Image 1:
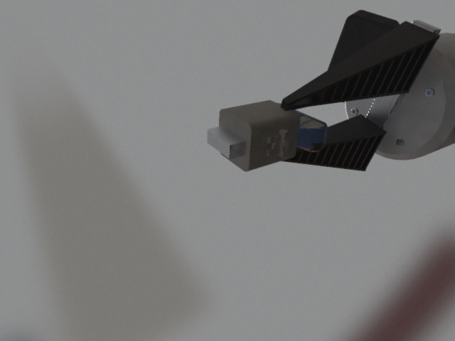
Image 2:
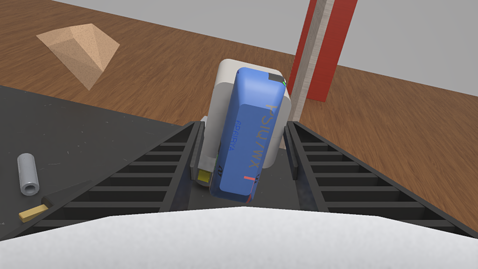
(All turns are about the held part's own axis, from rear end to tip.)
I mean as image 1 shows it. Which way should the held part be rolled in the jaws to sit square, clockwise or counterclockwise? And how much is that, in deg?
13° clockwise

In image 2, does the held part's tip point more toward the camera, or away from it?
Away
